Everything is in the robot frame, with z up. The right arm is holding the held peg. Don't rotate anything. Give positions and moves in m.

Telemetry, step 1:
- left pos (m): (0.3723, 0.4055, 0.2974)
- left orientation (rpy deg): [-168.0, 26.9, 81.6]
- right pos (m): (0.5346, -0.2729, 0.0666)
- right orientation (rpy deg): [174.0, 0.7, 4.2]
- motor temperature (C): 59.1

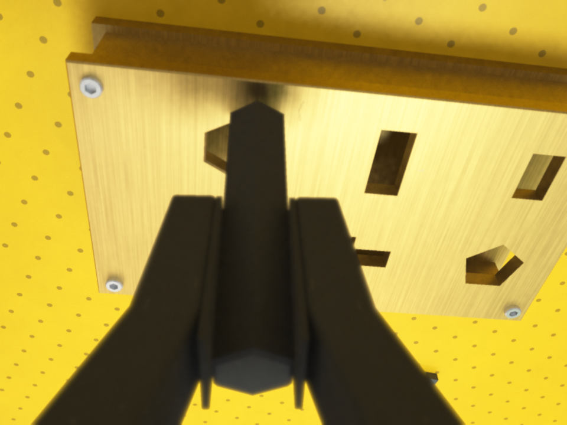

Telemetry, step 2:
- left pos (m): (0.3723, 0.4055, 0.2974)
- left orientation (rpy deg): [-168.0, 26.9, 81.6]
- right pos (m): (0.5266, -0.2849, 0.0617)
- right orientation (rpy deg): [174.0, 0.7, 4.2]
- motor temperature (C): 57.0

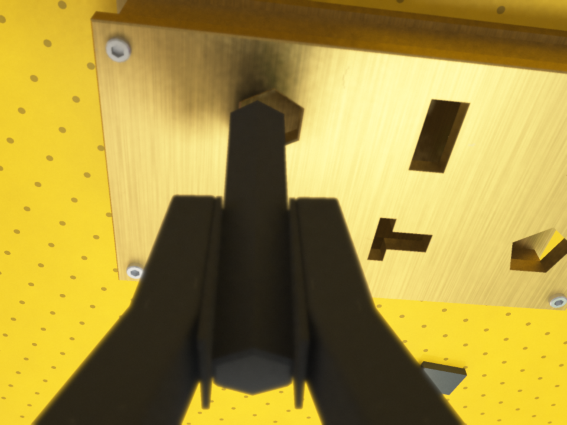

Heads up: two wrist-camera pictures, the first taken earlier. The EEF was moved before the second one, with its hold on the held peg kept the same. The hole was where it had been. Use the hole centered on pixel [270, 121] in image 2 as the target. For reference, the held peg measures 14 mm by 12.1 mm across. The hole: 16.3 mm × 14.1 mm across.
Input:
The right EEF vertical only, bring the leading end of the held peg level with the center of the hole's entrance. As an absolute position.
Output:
(0.5266, -0.2849, 0.0595)
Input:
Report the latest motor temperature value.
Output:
57.0 C
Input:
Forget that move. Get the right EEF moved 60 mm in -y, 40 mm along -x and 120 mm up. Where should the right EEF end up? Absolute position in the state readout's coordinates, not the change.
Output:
(0.4866, -0.3449, 0.1817)
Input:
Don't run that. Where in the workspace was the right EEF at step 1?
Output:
(0.5346, -0.2729, 0.0666)
